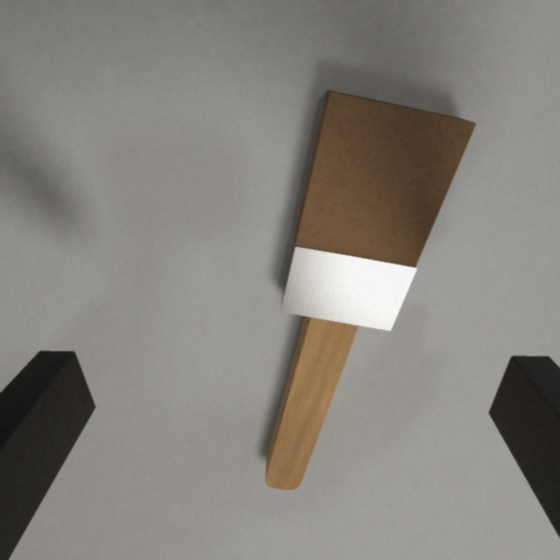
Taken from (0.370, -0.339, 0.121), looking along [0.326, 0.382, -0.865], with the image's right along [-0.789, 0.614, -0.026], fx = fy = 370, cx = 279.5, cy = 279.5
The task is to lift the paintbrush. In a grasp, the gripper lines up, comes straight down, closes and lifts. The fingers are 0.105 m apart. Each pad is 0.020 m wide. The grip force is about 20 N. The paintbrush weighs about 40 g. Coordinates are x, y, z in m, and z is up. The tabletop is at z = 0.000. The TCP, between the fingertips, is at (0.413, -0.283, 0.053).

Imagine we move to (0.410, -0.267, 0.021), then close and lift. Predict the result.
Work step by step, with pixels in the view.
Open fingertips: (173, 336) and (480, 339)
Their height above the table: 0.021 m
Way in: clear.
Between the pads: nothing. They close 0.008 m short of it.
Answer: The fingers miss it, and close on air.
